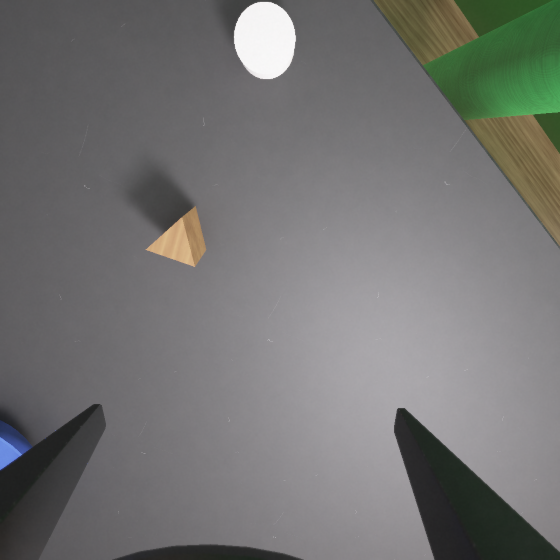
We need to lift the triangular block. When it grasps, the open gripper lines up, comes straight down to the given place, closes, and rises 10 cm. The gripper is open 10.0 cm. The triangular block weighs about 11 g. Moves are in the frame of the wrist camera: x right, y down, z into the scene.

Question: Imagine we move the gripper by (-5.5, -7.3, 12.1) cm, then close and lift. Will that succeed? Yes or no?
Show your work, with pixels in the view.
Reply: Open fingertips: (111, 241) and (257, 243)
Their height above the table: 2.6 cm
Way in: clear.
The fingers overlap it by 1.2 cm from their tips.
Width at the pads: 3.0 cm
Once gripped, the pads press on it about 5° from head-on.
Weight: about 11 g
Center of mass: (181, 237), 0.5 cm horizontally from the middle of where it's gripped
The pads can hold that.
Answer: Yes
